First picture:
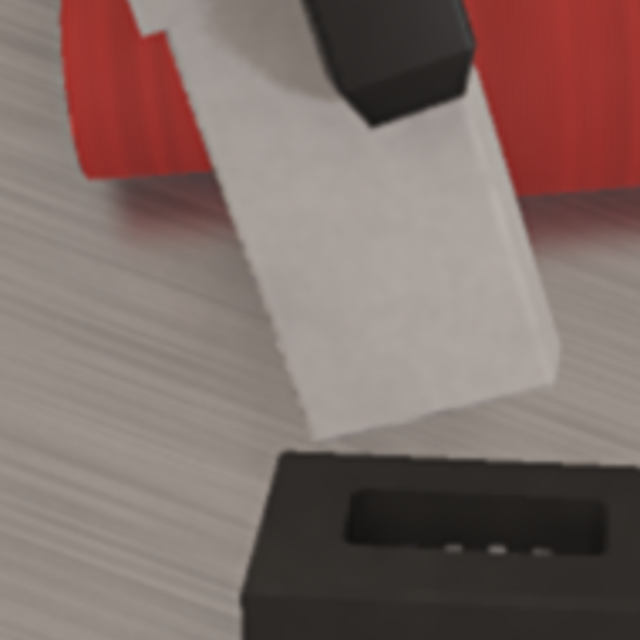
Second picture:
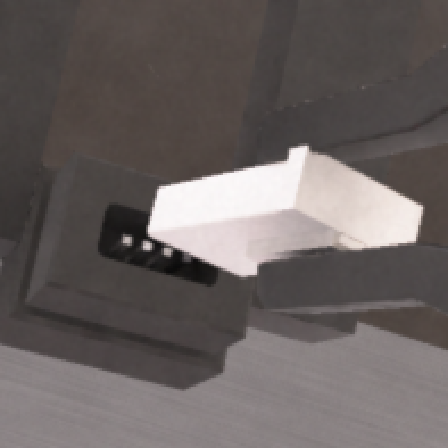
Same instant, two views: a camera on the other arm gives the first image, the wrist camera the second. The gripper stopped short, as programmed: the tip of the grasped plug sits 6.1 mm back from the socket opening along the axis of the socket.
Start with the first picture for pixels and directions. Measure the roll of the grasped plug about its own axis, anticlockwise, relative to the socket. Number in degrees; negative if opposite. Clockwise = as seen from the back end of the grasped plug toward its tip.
-2
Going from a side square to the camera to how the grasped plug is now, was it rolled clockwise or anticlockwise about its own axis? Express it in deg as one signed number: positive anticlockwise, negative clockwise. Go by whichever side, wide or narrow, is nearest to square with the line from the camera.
-13
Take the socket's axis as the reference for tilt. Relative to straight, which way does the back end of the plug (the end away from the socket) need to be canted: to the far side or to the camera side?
Camera side
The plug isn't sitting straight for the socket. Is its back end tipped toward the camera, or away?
Away
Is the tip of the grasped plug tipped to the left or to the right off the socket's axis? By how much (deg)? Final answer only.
right, 18°
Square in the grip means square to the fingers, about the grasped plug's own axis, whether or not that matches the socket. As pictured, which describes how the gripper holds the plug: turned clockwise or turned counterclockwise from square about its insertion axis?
It's held turned clockwise from square.
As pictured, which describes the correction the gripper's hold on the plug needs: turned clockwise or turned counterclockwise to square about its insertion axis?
It needs to be turned counterclockwise.
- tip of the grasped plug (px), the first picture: (439, 398)
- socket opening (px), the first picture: (476, 521)
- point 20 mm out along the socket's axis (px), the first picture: (488, 93)
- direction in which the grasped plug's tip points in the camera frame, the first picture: [0.29, 0.87, 0.39]
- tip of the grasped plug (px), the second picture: (200, 233)
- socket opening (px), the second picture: (162, 245)
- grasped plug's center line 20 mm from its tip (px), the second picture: (351, 208)
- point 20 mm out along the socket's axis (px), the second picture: (234, 185)
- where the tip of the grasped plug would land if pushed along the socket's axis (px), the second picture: (180, 249)
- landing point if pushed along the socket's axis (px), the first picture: (436, 520)
